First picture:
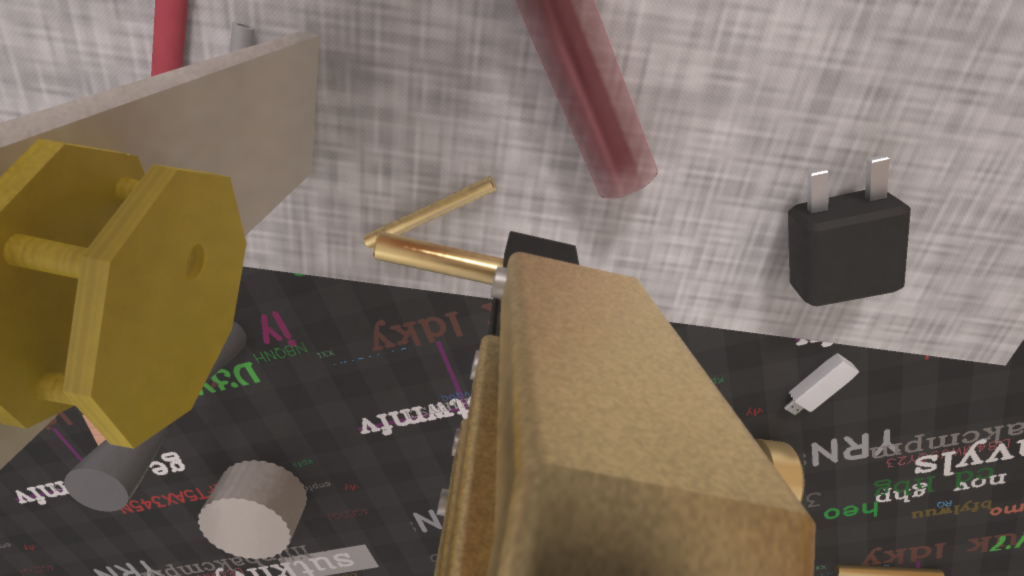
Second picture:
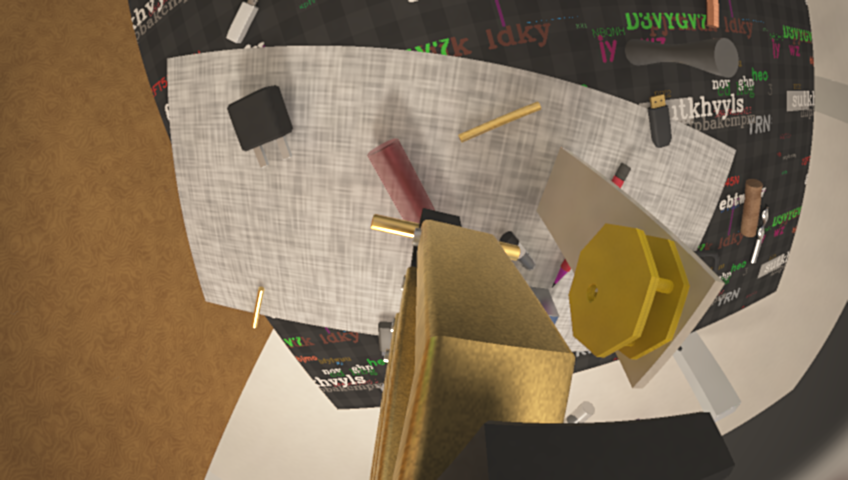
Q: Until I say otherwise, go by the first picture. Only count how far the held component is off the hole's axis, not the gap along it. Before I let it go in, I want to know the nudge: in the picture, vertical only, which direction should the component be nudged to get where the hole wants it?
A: Down
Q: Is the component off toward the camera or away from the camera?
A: away from the camera
